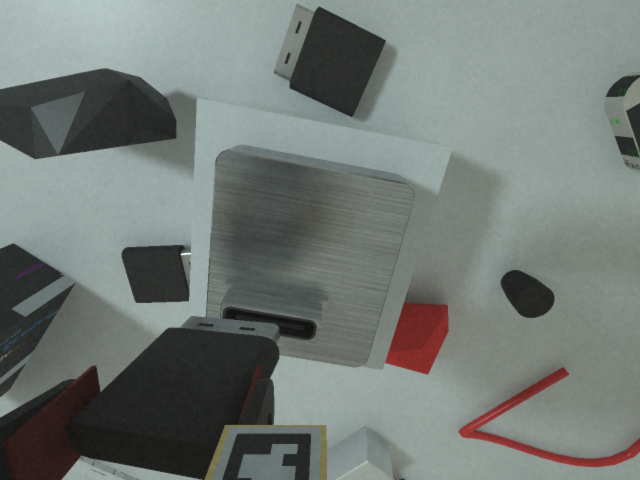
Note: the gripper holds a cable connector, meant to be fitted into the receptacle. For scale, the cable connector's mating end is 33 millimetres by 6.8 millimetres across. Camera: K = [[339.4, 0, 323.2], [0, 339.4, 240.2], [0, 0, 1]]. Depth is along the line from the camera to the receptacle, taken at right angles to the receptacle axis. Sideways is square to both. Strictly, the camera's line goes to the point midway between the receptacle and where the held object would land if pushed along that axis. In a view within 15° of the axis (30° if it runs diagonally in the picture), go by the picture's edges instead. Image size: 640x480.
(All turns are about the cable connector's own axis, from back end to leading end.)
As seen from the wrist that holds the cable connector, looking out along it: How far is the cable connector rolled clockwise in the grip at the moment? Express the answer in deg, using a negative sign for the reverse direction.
-1
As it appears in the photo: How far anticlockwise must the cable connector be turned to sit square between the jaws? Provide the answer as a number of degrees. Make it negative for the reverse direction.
-1
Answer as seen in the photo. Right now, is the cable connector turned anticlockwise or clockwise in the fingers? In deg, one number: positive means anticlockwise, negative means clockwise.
1
